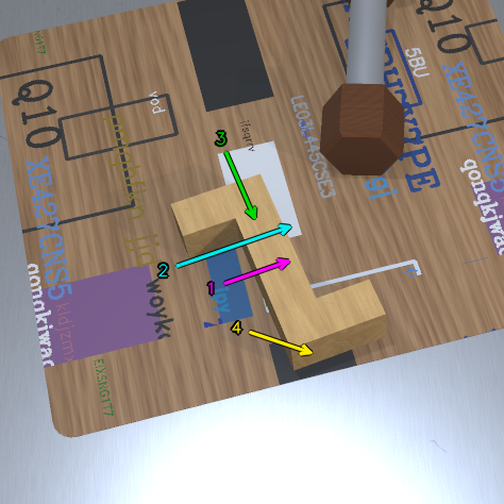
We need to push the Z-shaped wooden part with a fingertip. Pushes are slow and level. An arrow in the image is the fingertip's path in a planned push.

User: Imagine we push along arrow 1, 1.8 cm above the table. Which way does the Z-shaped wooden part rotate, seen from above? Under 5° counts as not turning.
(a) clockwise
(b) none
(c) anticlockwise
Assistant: b
